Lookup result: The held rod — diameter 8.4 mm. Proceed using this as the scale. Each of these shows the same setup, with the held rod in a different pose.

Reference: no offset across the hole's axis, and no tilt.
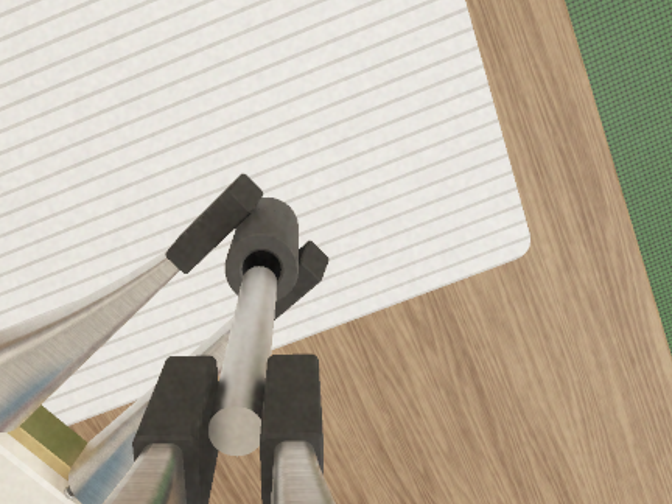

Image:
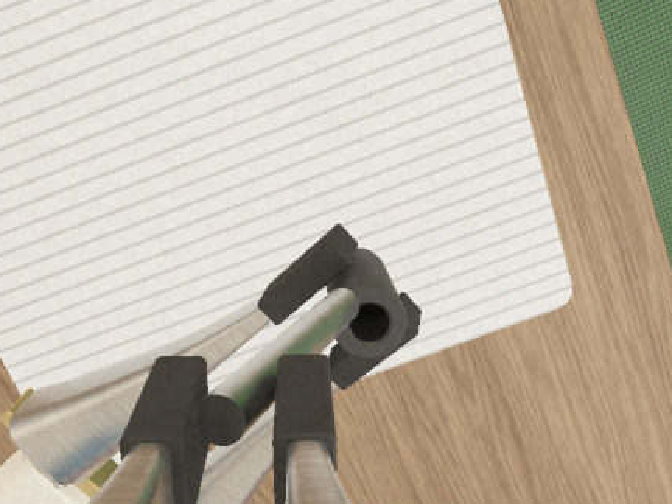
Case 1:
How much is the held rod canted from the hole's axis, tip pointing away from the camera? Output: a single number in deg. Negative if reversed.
+6

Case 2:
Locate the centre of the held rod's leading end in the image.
(342, 305)

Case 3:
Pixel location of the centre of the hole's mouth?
(369, 323)

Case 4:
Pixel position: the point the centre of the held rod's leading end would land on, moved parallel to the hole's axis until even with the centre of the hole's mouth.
(341, 301)

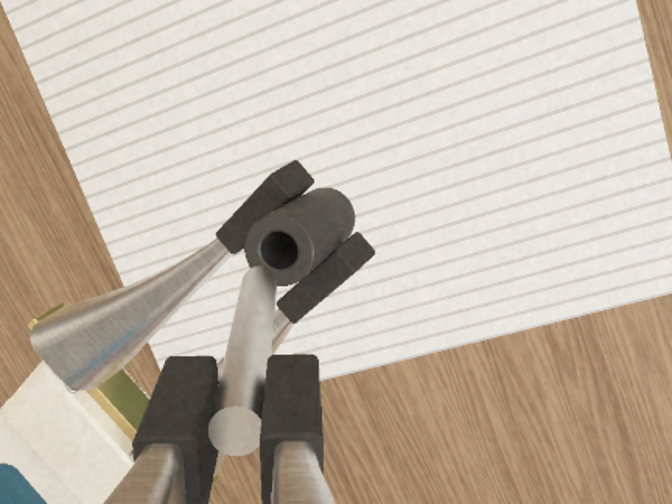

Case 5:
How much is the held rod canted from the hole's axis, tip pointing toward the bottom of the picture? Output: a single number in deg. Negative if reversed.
-2

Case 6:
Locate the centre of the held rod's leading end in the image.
(259, 283)

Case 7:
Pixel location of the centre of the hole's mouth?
(278, 251)

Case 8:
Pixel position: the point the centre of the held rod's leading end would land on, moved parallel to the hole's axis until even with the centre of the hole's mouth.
(278, 268)

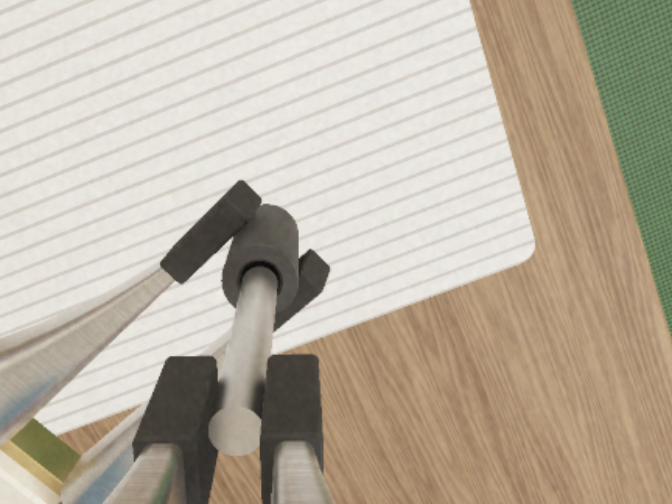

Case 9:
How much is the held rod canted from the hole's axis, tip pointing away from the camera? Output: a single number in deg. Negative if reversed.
0

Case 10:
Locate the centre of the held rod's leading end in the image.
(260, 283)

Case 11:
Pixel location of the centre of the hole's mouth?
(259, 281)

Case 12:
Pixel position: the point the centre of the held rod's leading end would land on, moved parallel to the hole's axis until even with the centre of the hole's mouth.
(260, 281)
